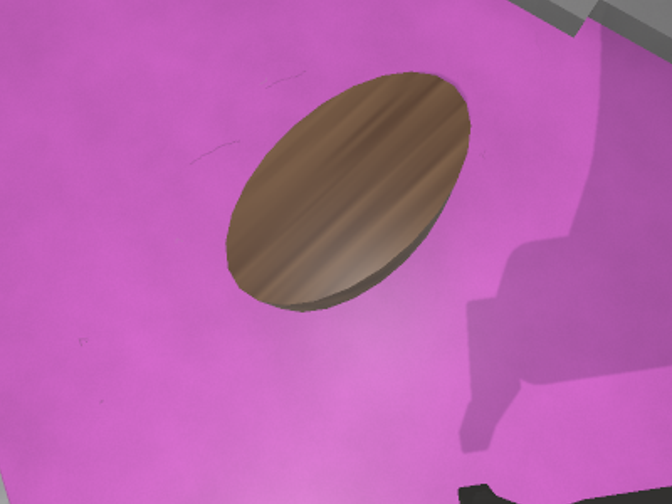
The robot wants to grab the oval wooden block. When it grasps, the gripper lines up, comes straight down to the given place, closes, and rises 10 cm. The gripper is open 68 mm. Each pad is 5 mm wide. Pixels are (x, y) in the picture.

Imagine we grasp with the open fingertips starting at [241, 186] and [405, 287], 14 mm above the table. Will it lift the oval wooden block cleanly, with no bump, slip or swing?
Yes.
